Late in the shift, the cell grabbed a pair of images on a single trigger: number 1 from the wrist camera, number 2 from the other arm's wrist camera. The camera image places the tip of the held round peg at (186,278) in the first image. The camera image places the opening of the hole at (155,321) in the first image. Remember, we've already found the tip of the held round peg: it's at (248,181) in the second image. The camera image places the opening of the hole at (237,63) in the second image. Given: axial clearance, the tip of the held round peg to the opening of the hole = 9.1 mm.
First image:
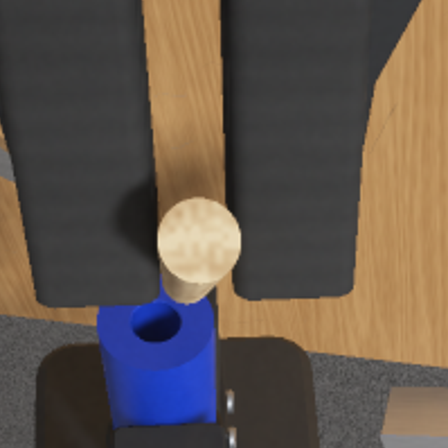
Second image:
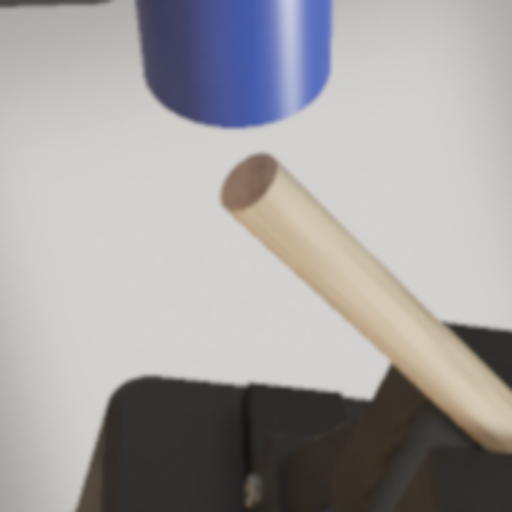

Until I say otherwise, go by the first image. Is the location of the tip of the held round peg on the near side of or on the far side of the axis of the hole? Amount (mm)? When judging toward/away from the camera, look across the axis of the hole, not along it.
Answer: 0.6 mm to the near side
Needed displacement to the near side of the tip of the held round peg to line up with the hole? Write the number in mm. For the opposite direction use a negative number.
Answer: -0.6
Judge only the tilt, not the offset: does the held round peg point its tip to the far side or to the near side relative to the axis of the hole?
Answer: Far side
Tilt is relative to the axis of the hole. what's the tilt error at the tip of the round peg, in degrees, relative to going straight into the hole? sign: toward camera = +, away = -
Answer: -35°
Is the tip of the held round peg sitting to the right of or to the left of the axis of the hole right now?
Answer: Right
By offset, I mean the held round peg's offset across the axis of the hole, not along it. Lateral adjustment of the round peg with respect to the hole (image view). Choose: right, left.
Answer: Left
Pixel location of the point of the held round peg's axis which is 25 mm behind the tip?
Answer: (190,267)
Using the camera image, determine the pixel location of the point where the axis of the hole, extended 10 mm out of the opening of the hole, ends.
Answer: (151,272)
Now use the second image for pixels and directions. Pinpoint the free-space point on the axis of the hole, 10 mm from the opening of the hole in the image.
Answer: (241,154)
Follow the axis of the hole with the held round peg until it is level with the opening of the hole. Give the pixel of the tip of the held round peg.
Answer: (244,99)
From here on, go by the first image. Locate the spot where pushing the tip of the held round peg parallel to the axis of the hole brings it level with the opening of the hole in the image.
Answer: (188,322)
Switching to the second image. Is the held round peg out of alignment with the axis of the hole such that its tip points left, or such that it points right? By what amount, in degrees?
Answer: 35° left
